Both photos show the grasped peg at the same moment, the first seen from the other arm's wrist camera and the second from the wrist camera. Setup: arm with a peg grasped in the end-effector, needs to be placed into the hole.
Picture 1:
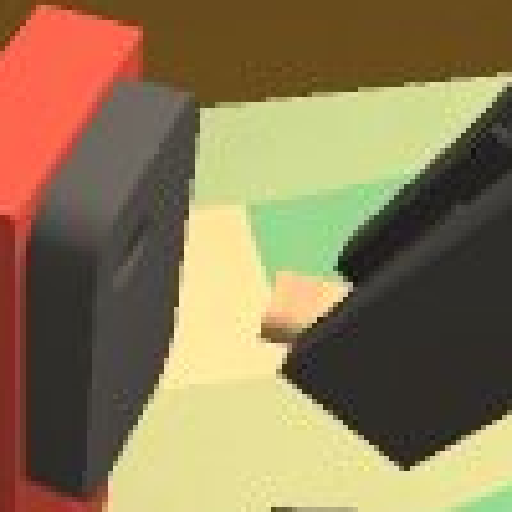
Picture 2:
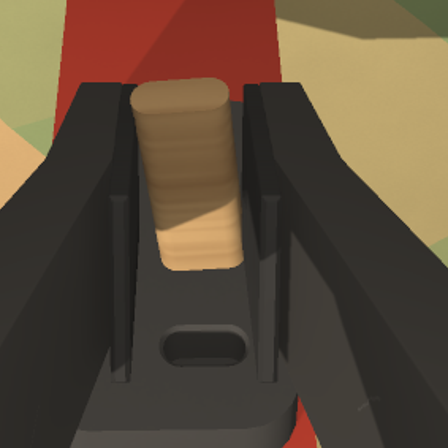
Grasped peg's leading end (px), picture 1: (270, 304)
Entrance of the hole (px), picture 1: (133, 249)
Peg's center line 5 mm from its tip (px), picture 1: (308, 313)
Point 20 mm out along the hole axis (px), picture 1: (276, 293)
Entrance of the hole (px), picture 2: (204, 345)
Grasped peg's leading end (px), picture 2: (203, 253)
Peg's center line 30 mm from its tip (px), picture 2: (180, 104)
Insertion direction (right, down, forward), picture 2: [0.03, 0.76, 0.65]
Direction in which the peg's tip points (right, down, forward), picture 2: [0.10, 0.76, 0.65]
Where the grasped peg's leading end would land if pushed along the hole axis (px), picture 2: (205, 332)
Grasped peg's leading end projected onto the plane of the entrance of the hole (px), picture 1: (132, 261)

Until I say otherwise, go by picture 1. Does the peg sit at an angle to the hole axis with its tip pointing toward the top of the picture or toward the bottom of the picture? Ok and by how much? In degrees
Down, 3°

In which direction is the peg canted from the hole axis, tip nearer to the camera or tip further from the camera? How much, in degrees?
Nearer, 3°

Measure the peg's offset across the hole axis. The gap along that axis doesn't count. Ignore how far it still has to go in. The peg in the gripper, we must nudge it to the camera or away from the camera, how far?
To the camera, 1.3 mm.

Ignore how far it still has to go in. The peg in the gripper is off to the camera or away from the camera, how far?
Away from the camera, 1.3 mm.
